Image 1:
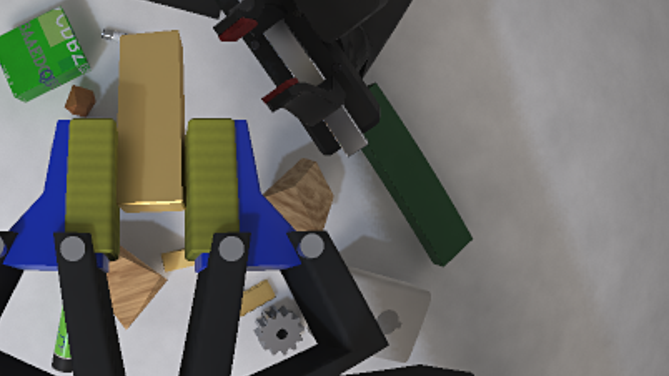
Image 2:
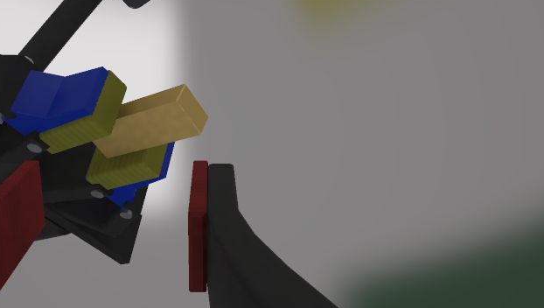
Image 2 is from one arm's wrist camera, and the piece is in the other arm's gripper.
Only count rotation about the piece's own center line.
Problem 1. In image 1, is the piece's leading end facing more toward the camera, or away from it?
Away
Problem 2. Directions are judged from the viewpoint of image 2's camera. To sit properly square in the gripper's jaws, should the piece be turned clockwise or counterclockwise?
Counterclockwise
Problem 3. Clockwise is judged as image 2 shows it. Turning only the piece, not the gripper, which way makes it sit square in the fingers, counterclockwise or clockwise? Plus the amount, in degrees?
10 degrees counterclockwise
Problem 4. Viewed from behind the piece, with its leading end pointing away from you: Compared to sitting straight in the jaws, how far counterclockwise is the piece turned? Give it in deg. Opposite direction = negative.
10
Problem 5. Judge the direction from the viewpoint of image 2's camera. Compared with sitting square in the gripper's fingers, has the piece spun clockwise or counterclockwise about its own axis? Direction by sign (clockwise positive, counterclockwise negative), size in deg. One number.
10
